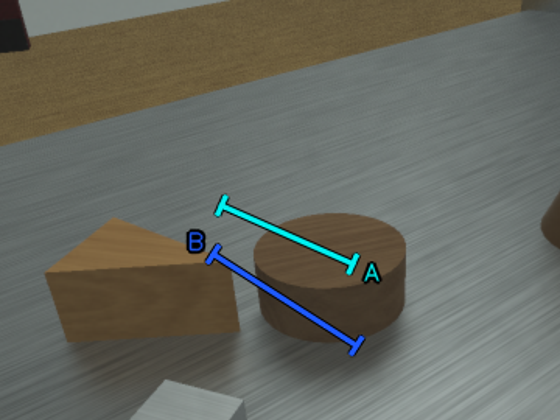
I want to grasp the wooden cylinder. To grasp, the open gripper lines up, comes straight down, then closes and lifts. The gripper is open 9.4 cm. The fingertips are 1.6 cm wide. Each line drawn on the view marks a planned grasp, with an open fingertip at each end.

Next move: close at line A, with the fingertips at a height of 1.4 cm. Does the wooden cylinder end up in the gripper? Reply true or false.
false
